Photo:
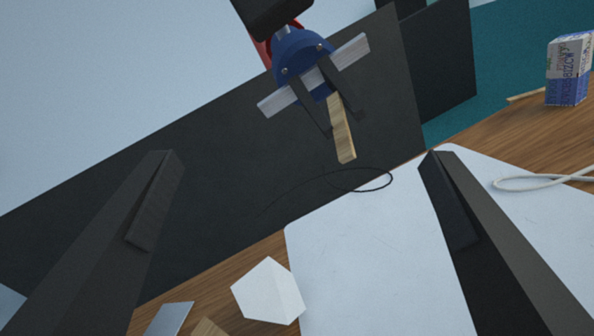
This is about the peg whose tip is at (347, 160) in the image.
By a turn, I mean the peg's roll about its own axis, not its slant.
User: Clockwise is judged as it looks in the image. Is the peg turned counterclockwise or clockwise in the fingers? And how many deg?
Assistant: counterclockwise, 15°
